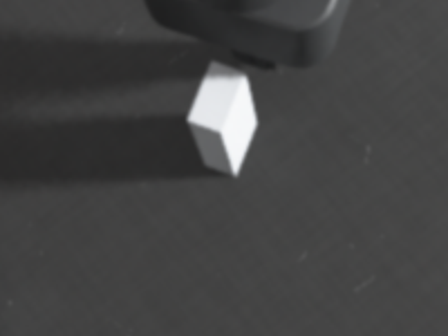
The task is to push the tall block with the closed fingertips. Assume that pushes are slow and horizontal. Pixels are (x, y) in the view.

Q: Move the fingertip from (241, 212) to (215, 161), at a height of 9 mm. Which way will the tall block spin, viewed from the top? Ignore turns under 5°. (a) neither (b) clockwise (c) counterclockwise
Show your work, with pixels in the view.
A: In the view, it goes mostly up.
The center of mass is at (224, 121). Projected to the push's height, it's at (229, 139).
The push's line passes left of the center of mass.
Pushing up, left of the center of mass, turns it clockwise.
Answer: b
